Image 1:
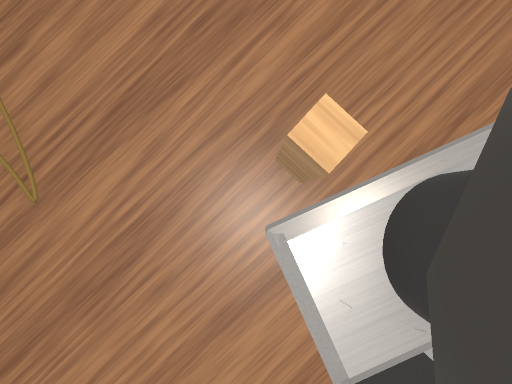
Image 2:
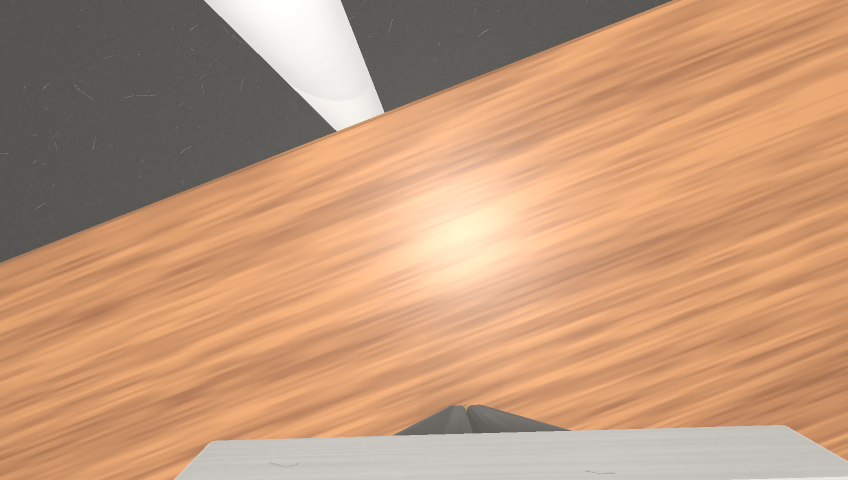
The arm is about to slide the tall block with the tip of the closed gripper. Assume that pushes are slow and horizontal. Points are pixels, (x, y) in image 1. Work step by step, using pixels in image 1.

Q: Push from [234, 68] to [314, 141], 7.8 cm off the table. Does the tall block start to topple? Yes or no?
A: Center of mass: [309, 149]
The push is 7.8 cm up, and the edge of the base is 1.4 cm past the center of mass.
Tipping takes table friction over about 0.2, and most tables have more.
Answer: Yes
